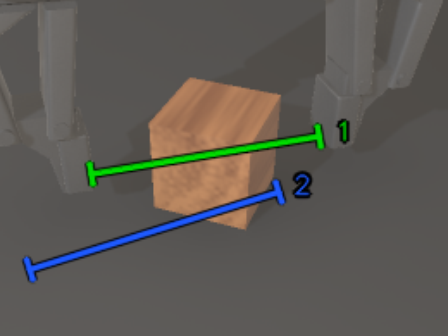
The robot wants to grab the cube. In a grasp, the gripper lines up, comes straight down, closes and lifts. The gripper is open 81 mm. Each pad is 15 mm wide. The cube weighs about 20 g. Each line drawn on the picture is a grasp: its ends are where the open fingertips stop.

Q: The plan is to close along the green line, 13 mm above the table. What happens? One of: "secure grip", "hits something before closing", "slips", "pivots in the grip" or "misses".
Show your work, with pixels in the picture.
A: Open fingertips: (91, 174) and (319, 136)
Way in: clear.
The fingers overlap it by 19 mm from their tips.
Width at the pads: 44 mm
Once gripped, the pads press on it head-on.
Weight: about 20 g
Center of mass: (216, 151), 4 mm horizontally from the middle of where it's gripped
The pads can hold that.
Answer: secure grip
